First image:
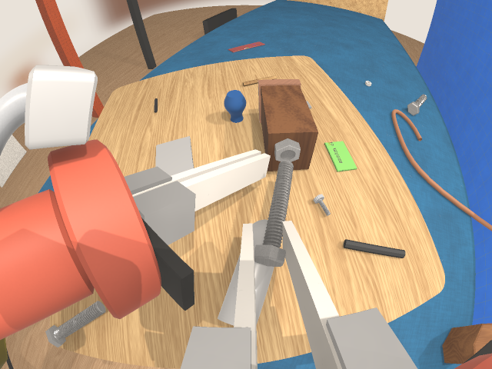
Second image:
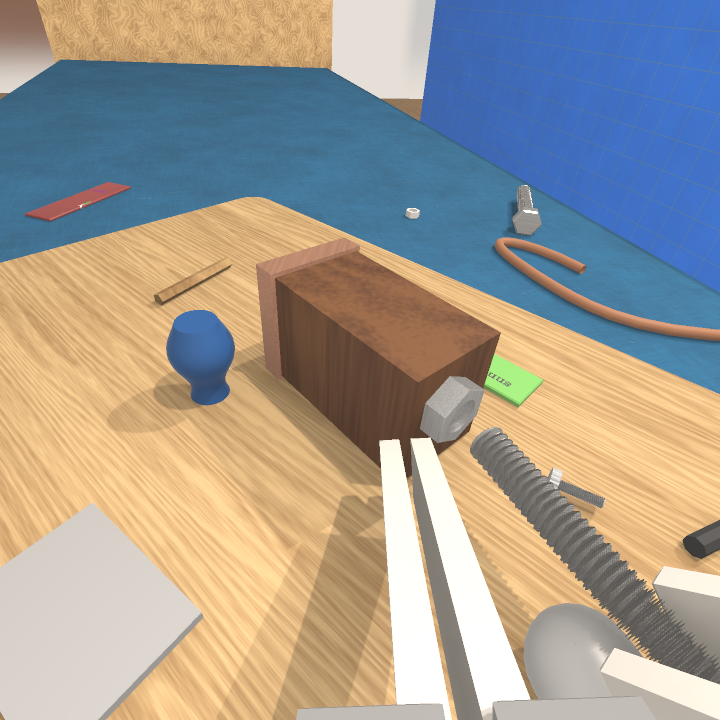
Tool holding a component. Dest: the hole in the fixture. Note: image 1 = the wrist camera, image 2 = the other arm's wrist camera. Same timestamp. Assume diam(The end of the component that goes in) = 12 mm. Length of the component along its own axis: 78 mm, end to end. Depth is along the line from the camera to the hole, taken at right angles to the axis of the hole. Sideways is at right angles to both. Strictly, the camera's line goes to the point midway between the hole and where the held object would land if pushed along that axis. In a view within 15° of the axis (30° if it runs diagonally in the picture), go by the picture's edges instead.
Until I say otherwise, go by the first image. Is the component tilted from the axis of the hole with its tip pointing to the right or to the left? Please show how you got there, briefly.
Tip at (286, 165)
50 mm back along its center line: (276, 222)
If it were straight, that would be at (296, 224)
The difference has a component of 19.2 px to the left
At about 1.5 px/mm, that's 19.2 / 1.5 = 12.8 mm
Its tail end leans asin(12.8 / 50) = 15° that way, so its tip points to the right
So: Right
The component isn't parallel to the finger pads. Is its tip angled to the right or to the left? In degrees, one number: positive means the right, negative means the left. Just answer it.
15
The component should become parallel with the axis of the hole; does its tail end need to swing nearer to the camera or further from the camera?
Further
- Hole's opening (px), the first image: (288, 155)
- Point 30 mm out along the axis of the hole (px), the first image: (293, 185)
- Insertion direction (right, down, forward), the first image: [-0.03, -0.83, 0.56]
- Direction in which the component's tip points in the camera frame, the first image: [0.23, -0.81, 0.54]
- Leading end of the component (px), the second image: (484, 440)
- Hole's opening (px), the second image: (462, 416)
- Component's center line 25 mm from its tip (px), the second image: (545, 507)
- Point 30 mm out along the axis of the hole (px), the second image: (546, 478)
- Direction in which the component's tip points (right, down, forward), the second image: [-0.44, -0.58, 0.69]
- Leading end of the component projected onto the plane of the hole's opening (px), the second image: (456, 419)
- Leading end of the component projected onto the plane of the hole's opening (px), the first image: (284, 154)
